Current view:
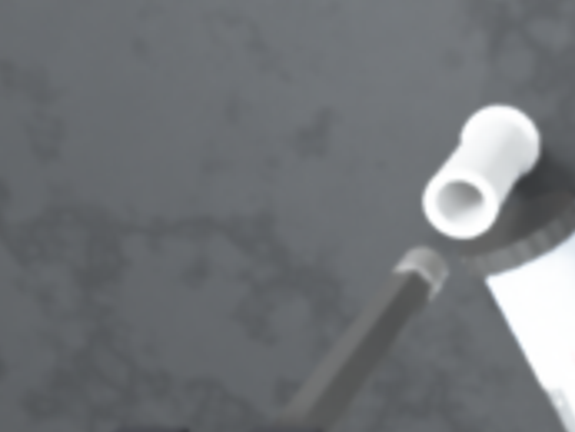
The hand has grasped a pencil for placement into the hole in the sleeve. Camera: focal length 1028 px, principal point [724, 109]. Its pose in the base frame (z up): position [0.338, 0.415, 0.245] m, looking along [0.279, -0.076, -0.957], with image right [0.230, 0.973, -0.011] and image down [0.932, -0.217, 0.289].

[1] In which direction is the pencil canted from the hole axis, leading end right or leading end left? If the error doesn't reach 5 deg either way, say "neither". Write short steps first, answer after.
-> Leading end at [426, 265]
30 mm back along its center line: [361, 354]
If it were straight, that would be at [370, 350]
The difference has a component of 9.0 px left
At about 6.52 px/mm, that's 9.0 / 6.52 = 1.4 mm
Its rear end leans asin(1.4 / 30) = 3° that way, so its leading end points right
Answer: neither
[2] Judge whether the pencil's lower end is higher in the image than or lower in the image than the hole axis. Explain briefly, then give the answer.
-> Leading end at [426, 265], hole at [460, 203]
Gap along the axis ≈ 34.9 mm
Pushed straight in, it lands at [473, 194]
Its miss has a component of 9.5 px toward the top of the picture
Scale that way ≈ 4.38 px/mm
Offset = 9.5 / 4.38 = 2.2 mm
Answer: Higher
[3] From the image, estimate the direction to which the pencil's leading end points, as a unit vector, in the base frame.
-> [-0.01, 0.05, -1.00]
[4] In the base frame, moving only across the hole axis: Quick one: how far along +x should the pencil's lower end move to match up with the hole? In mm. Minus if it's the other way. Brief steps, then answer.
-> Move right ≈ -3.1 mm, along [0.23, 0.97, 0.00]
Move toward the bottom of the picture ≈ 2.2 mm, along [0.97, -0.23, 0.00]
x: -3.1 × 0.23 + 2.2 × 0.97 = 1.4 mm
Answer: 1.4
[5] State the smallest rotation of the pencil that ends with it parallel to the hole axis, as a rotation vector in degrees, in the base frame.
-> [-3, 0, 0]
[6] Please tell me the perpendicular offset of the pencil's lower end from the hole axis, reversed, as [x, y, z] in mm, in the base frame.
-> [1.4, -3.5, 0.0]
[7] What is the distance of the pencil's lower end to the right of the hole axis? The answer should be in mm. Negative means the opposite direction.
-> 3.1
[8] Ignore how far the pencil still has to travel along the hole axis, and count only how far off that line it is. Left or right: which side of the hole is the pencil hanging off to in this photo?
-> right
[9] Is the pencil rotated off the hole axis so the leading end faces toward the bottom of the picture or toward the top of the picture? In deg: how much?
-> Up, 1 deg
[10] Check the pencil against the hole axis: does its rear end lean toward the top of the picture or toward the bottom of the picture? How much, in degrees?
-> Down, 1 deg
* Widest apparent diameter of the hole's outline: 54 px
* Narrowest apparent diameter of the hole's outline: 48 px
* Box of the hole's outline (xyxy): [433, 179, 486, 228]
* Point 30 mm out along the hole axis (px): [419, 264]
